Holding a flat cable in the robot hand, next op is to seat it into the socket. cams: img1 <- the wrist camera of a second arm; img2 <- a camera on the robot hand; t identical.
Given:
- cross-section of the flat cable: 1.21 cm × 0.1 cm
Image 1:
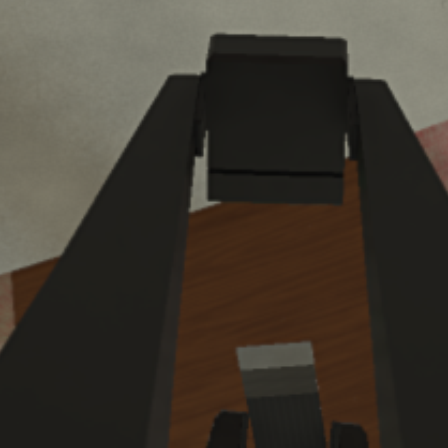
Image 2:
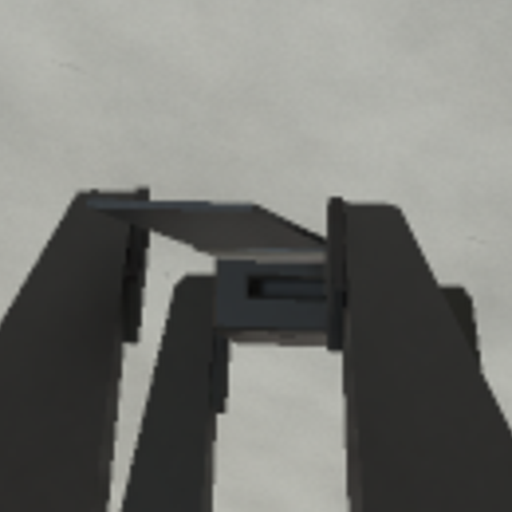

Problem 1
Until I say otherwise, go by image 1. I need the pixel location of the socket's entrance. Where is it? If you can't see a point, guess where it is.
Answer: [275, 190]
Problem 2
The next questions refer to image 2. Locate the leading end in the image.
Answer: [290, 255]
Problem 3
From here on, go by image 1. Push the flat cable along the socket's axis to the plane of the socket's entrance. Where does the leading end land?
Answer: [275, 189]
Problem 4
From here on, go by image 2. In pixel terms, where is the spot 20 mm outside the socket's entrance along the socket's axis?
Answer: [297, 269]
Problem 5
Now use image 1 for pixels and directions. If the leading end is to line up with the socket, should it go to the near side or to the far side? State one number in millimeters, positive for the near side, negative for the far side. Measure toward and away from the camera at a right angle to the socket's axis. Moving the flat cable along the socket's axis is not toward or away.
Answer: 0.2
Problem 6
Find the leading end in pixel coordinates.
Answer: [273, 346]
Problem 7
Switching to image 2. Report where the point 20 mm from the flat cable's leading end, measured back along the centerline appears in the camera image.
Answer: [235, 233]
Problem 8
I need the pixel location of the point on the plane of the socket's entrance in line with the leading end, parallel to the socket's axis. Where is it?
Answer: [314, 286]
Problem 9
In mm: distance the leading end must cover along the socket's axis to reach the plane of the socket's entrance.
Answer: 29.9 mm
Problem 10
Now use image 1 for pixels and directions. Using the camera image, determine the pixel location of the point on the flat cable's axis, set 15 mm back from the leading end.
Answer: [285, 416]
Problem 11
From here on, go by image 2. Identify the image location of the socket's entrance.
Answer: [313, 288]
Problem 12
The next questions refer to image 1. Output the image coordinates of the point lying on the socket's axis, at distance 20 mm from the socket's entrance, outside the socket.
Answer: [274, 298]
